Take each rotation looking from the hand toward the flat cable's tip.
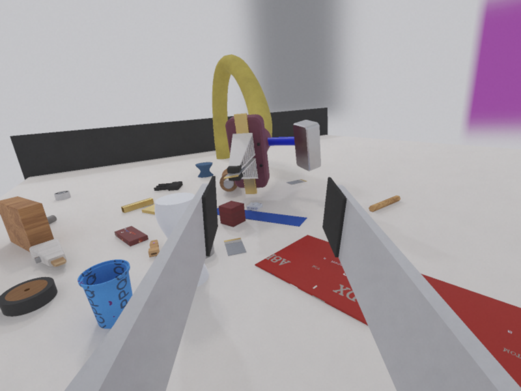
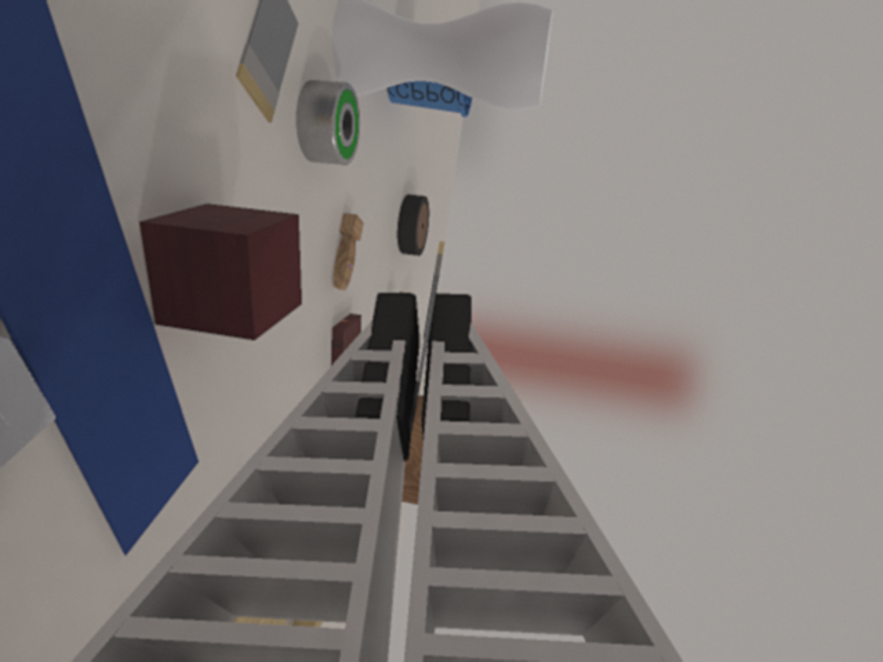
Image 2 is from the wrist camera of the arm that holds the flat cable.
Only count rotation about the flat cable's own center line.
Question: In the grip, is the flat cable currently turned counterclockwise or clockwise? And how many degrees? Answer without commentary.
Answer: clockwise, 8.9°
